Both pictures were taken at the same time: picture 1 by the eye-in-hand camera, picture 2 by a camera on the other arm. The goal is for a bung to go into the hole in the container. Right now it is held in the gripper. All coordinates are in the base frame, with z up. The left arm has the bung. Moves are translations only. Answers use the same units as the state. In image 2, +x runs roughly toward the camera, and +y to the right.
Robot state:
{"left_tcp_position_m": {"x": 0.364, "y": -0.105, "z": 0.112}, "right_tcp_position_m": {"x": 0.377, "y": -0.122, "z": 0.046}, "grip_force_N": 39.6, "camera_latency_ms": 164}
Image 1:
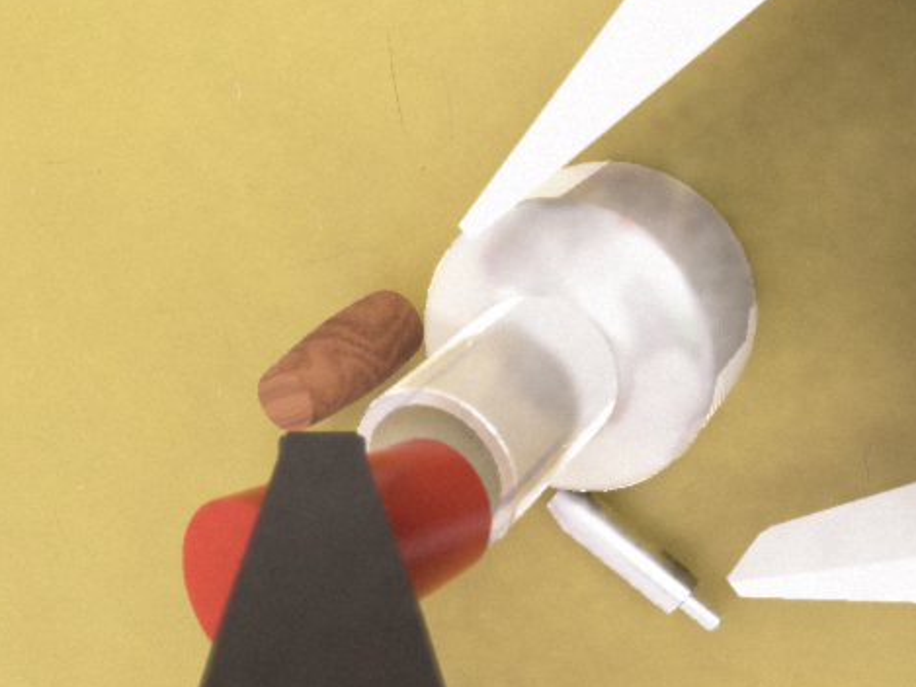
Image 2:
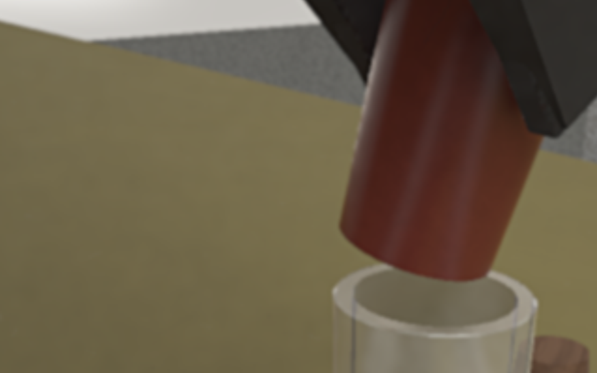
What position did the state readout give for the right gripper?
{"x": 0.377, "y": -0.122, "z": 0.046}

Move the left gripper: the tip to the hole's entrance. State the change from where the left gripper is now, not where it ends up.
{"x": -0.003, "y": 0.004, "z": -0.009}
